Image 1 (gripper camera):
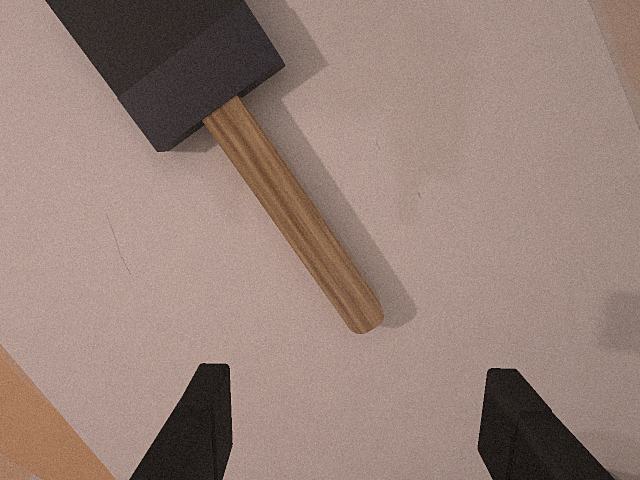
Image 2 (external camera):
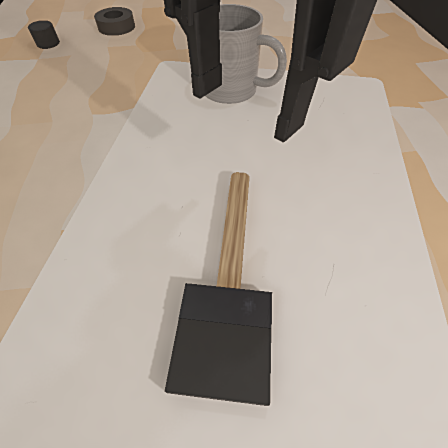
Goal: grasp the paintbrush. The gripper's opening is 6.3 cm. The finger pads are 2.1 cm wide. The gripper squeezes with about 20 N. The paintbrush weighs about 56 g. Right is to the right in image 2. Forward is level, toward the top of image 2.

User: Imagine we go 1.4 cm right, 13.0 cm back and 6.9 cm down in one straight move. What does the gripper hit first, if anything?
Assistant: Nothing
